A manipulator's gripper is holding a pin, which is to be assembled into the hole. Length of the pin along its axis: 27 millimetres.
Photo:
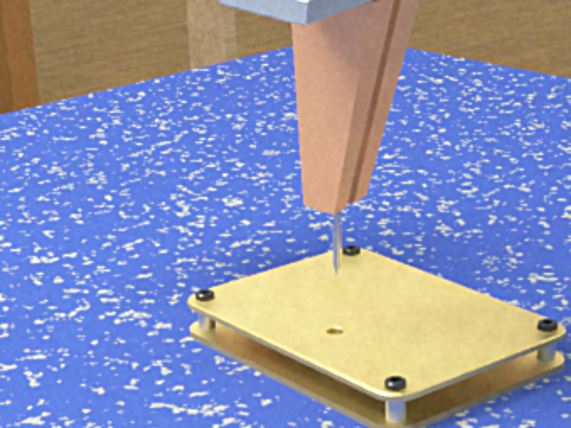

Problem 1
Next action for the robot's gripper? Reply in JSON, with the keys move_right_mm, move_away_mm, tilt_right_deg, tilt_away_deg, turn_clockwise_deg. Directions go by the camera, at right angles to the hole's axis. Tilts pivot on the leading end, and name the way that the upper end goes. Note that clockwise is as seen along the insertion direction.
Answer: {"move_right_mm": -0.7, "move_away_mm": -0.4, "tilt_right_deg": -2, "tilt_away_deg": 1, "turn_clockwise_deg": 0}
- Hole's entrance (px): (335, 331)
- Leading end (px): (336, 275)
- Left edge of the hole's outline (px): (326, 331)
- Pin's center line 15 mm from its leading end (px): (337, 222)
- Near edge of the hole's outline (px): (335, 334)
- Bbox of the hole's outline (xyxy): [326, 327, 343, 334]
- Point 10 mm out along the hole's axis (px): (334, 296)
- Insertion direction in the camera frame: [0.02, 0.90, 0.44]
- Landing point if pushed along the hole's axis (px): (337, 330)
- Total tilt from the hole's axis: 2°
